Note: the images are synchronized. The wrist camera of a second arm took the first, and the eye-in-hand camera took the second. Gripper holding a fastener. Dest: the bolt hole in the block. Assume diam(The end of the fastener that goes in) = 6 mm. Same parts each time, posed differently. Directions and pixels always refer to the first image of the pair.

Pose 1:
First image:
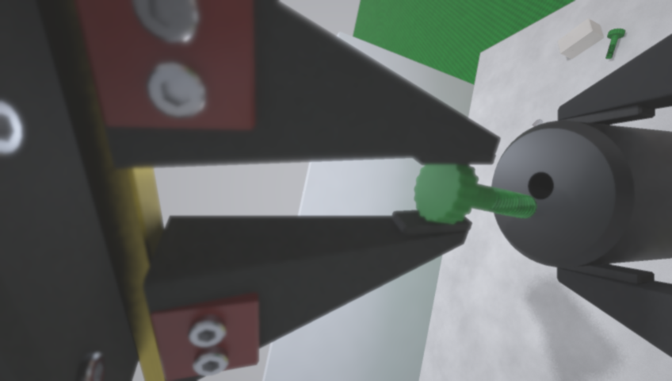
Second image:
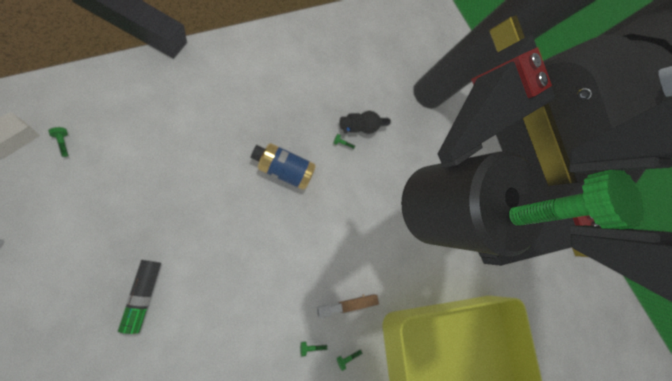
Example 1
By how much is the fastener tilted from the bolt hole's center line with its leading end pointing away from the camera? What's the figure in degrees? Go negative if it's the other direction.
+5.1
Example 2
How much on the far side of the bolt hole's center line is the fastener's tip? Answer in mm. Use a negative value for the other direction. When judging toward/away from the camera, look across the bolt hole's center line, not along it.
+3
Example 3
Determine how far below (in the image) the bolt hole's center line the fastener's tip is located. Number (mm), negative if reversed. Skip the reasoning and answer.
+5
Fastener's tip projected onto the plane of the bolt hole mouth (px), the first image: [529, 206]
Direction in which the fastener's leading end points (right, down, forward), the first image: [0.91, 0.17, 0.37]

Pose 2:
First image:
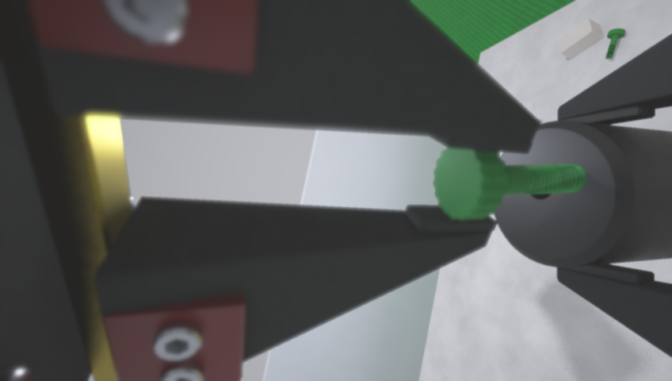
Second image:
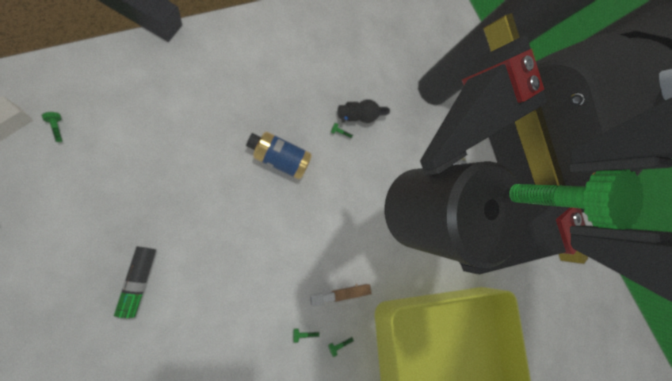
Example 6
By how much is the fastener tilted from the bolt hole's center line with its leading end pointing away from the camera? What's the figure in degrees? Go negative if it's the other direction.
-2.1
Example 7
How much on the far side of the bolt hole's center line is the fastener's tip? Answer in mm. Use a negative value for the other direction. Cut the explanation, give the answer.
-9
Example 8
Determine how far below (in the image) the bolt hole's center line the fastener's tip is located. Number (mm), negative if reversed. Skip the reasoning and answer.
-2
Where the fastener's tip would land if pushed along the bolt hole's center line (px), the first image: [581, 178]
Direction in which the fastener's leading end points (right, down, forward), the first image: [0.97, -0.03, 0.25]

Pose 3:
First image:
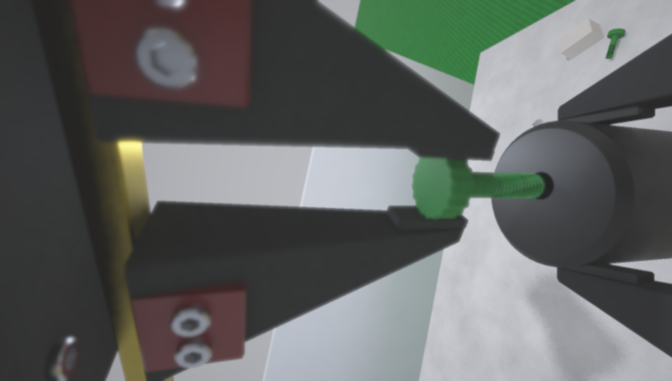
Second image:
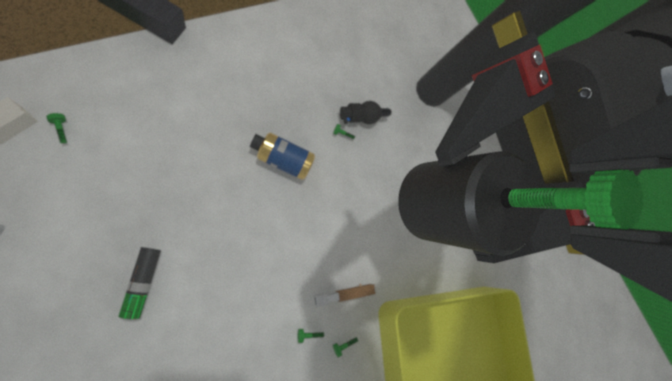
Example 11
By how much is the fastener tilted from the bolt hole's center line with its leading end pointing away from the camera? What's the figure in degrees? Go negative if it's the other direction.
-0.1
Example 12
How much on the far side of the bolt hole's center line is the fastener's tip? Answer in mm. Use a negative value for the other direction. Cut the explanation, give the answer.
0
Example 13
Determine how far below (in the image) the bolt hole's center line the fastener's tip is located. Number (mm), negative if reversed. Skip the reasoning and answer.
0
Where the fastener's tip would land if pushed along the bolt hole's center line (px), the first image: [541, 185]
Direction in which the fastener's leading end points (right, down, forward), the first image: [0.96, 0.01, 0.29]

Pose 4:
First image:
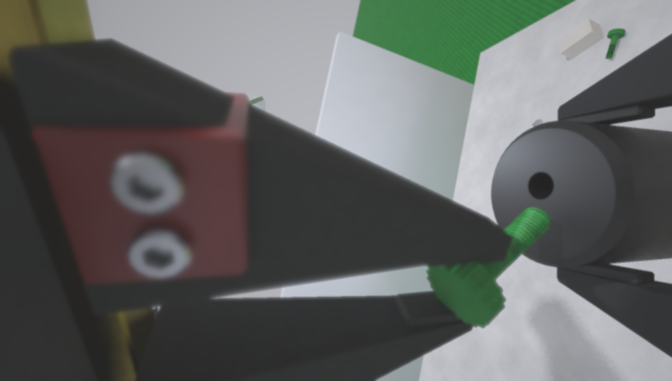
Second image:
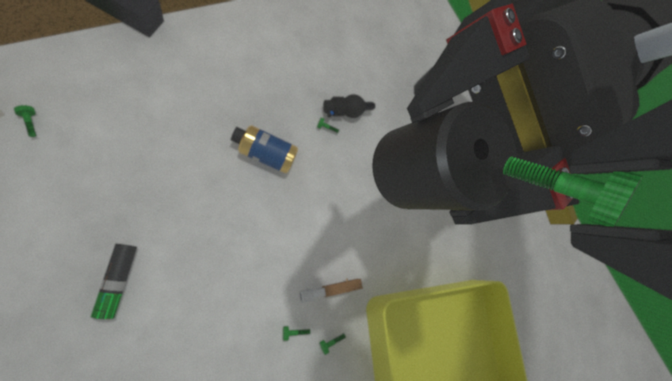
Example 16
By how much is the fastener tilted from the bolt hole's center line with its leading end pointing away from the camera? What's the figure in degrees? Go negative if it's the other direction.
+5.4
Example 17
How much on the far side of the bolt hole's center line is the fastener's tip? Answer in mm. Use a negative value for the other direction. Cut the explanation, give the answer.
-3
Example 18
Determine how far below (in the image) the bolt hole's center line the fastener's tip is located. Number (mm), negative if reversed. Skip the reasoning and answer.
+8
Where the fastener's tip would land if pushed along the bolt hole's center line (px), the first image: [551, 217]
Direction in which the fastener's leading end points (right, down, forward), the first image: [0.79, -0.50, 0.35]
